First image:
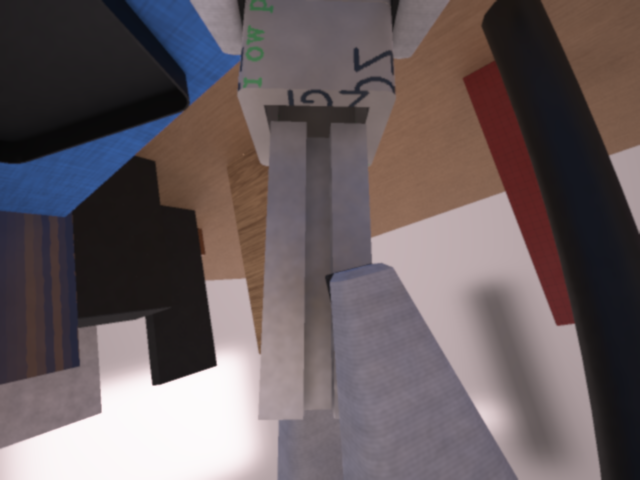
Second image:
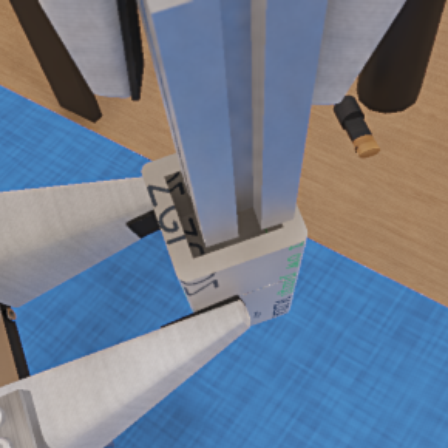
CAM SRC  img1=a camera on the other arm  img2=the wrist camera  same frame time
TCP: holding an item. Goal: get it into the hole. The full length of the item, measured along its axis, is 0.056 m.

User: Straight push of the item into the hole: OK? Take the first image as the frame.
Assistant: Not yet. Shift the item 3.2 mm toward the viewer. Then slide it straight in.
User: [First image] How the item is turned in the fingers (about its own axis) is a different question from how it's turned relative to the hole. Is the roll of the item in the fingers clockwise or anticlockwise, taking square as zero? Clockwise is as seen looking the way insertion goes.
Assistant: Anticlockwise
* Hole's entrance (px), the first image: (316,136)
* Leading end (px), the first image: (317,147)
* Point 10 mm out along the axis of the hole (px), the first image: (315,175)
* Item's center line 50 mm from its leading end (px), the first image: (316,370)
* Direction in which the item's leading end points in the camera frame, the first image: [0.00, -0.97, 0.24]
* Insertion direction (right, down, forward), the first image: [0.01, -0.97, 0.25]
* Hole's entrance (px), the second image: (222,201)
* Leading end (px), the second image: (236,193)
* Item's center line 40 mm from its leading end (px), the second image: (224,38)
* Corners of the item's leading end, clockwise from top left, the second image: (180,168), (264,141), (293,219), (206,247)
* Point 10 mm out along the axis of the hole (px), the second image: (219,176)
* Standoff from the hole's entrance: 1.1 mm
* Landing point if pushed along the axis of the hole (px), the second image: (236,196)
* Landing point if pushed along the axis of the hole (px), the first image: (317,143)
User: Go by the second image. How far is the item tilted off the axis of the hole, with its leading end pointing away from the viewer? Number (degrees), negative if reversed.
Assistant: -1
